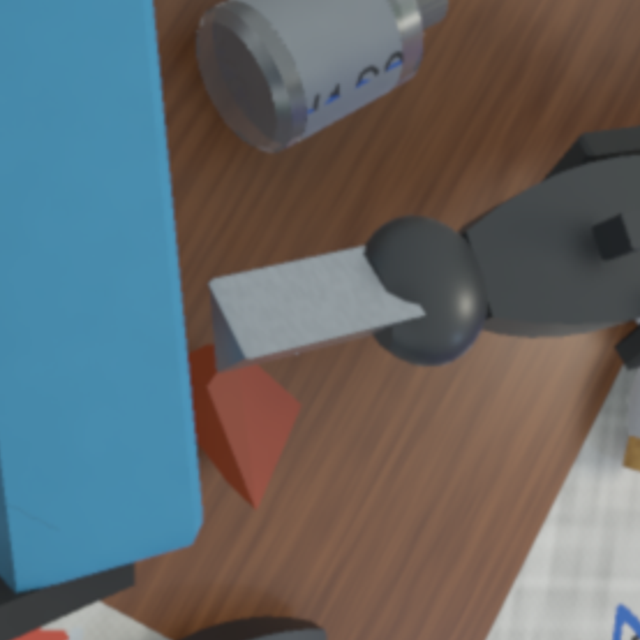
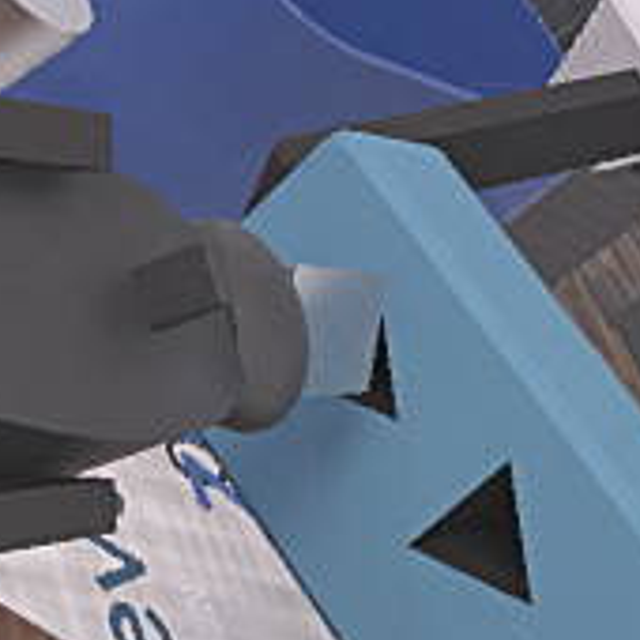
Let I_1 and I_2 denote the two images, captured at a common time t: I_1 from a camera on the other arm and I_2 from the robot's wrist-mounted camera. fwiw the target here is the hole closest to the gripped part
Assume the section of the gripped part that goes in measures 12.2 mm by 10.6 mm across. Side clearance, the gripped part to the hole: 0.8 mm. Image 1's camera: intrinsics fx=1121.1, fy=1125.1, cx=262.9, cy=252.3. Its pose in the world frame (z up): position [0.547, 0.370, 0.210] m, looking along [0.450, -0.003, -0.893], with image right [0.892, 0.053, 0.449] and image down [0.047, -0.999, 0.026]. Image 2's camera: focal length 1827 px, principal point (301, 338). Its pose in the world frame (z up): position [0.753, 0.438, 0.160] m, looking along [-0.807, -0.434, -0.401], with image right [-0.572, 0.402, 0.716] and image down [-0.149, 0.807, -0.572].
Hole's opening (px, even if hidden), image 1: (142, 341)
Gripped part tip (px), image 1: (223, 337)
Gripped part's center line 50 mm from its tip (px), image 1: (568, 255)
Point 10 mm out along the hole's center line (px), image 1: (218, 327)
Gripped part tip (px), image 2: (347, 325)
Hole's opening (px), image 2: (351, 357)
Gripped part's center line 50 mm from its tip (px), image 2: (97, 325)
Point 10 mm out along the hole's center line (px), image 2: (306, 358)
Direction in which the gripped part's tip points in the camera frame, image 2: [0.40, -0.01, 0.92]
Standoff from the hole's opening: 8 mm
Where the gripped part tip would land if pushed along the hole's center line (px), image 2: (384, 325)
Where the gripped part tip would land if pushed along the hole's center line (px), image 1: (158, 350)
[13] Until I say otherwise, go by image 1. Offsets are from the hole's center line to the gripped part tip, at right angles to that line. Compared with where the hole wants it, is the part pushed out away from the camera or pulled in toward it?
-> Pulled in
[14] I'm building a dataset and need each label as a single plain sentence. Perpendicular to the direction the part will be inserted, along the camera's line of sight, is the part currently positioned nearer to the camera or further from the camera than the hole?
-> It is positioned nearer to the camera.
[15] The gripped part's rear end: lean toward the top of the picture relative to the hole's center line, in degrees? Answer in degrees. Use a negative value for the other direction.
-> 2
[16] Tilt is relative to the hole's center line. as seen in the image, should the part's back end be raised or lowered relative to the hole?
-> it should be lowered.
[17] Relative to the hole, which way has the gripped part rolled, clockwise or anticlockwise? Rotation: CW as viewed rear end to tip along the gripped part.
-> Clockwise
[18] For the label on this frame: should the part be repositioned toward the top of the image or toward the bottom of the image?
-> Top
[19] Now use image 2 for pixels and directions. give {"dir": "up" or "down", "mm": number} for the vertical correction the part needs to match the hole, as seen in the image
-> {"dir": "down", "mm": 3}
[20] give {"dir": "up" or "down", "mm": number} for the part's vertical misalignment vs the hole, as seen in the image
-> {"dir": "up", "mm": 3}
